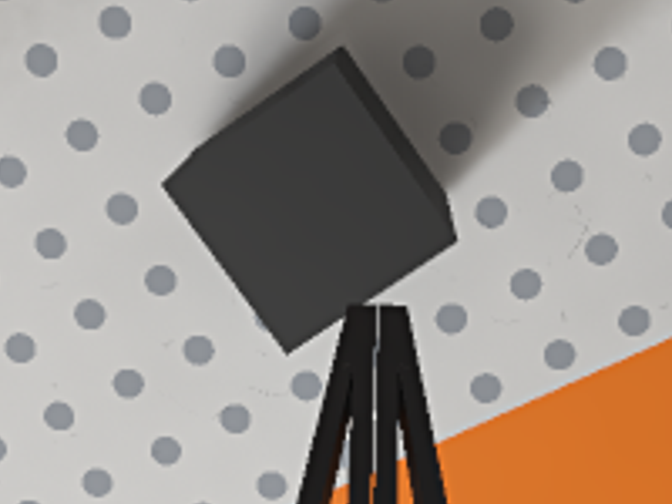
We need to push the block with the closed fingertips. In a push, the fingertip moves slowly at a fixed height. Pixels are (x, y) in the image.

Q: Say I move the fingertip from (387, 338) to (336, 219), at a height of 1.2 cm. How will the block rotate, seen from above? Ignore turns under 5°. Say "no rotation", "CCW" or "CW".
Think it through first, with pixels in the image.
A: In the image, it goes mostly up.
The center of mass is at (316, 190). Projected to the push's height, it's at (319, 179).
The push's line passes through the center of mass.
Pushing up, through the center of mass, slides it with almost no turn.
Answer: no rotation
